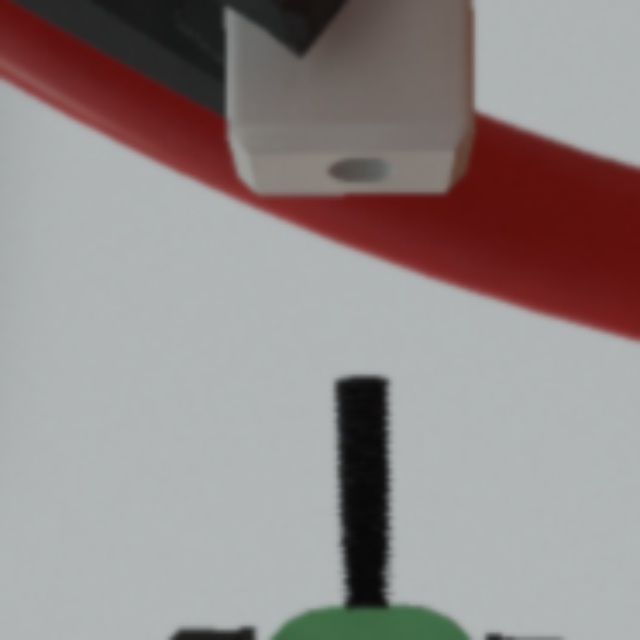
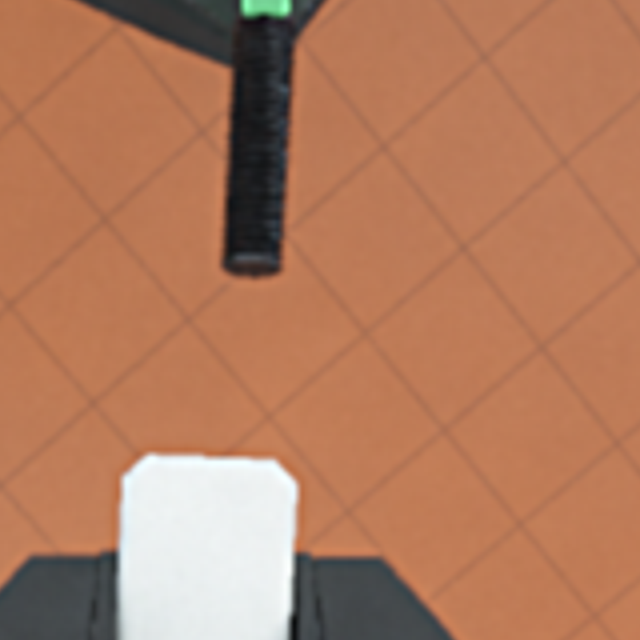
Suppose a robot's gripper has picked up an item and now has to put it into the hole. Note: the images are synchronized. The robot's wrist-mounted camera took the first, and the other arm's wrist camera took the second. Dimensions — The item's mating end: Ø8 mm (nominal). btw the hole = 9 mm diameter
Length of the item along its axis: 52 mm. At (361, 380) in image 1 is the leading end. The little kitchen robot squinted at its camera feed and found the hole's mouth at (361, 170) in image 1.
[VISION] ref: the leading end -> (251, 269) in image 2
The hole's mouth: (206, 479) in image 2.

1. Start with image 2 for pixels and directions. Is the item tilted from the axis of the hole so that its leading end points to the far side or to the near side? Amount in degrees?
1° to the near side
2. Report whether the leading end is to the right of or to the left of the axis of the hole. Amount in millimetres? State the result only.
4.1 mm right
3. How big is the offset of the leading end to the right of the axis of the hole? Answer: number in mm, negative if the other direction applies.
4.1
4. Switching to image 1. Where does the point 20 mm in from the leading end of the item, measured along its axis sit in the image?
(365, 530)
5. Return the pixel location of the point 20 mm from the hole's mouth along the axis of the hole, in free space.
(363, 327)
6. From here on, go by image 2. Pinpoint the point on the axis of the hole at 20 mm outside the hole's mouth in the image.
(215, 317)
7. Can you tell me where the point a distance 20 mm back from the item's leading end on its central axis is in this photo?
(260, 108)
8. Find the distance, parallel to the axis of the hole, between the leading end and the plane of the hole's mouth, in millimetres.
25.9 mm
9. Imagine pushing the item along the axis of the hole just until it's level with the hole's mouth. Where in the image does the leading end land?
(240, 480)
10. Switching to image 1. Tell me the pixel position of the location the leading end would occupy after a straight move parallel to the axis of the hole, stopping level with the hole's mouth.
(359, 182)
